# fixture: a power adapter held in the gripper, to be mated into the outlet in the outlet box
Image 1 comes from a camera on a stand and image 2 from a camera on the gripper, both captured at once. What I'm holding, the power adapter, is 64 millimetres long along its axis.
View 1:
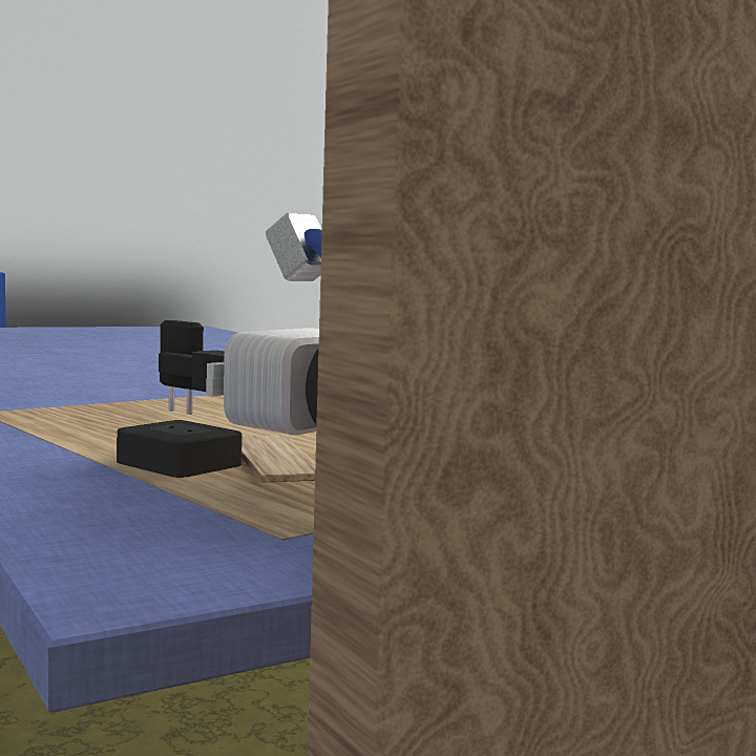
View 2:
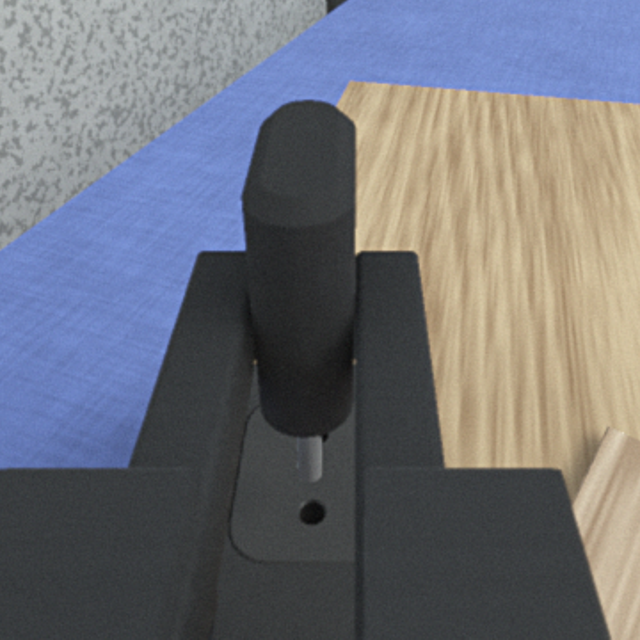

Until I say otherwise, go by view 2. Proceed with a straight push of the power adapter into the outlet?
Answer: Yes. It's lined up and straight, so slide it straight in.
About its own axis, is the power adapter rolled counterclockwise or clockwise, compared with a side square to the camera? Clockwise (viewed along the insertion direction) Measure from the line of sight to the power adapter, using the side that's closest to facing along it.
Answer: Clockwise
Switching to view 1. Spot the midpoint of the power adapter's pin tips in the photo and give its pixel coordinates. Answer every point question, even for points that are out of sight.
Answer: (180, 412)
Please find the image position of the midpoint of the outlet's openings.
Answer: (180, 429)
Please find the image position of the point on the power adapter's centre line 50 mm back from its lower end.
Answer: (181, 341)
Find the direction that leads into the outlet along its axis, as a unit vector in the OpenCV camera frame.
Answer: [-0.04, 0.99, 0.12]
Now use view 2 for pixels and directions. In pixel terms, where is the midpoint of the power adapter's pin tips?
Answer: (313, 432)
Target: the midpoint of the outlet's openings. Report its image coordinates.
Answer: (314, 470)
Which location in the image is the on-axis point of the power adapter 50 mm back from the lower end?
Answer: (305, 221)
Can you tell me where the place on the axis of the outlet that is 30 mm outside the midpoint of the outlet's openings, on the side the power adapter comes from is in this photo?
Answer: (310, 366)
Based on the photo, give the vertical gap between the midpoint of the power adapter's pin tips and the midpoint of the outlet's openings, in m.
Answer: 0.0120 m
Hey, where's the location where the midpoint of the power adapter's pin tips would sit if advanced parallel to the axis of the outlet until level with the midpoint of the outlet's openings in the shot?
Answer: (314, 471)
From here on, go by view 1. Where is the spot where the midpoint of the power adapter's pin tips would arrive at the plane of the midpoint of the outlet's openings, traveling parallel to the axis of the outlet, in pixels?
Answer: (180, 429)
